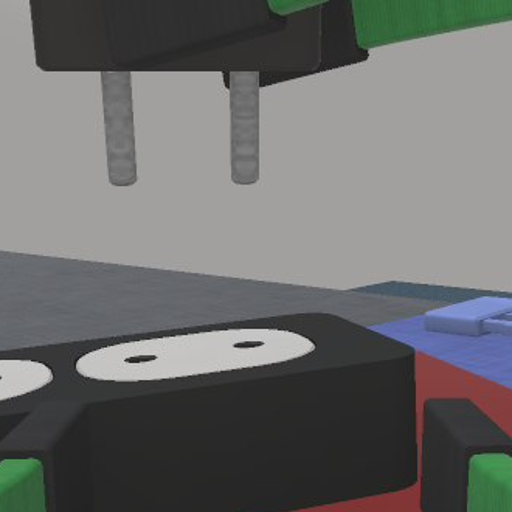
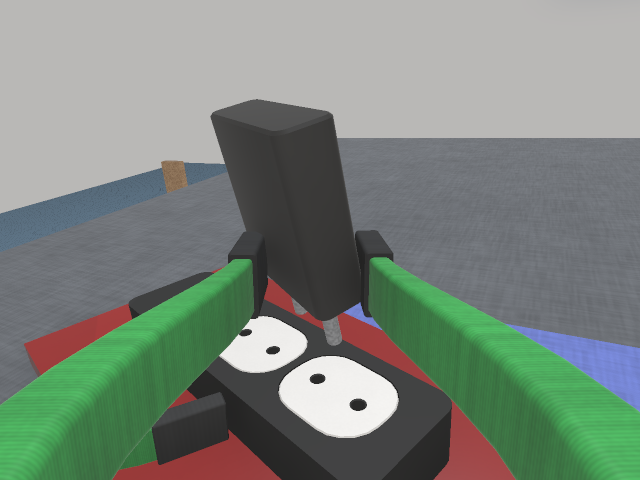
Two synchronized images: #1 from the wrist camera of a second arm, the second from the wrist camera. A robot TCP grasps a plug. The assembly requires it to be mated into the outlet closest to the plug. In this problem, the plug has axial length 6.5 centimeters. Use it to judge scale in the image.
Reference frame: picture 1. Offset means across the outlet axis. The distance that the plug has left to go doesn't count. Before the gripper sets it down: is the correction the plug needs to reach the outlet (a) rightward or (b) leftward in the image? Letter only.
b
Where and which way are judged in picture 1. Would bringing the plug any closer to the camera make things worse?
Yes
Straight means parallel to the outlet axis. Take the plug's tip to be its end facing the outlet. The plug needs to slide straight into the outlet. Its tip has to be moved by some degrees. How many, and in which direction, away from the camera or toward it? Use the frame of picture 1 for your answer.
11 degrees, toward the camera.
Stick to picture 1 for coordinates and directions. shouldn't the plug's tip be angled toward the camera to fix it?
yes
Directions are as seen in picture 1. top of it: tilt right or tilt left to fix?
left
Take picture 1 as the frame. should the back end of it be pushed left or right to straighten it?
left
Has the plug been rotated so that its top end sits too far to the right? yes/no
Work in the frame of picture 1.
yes
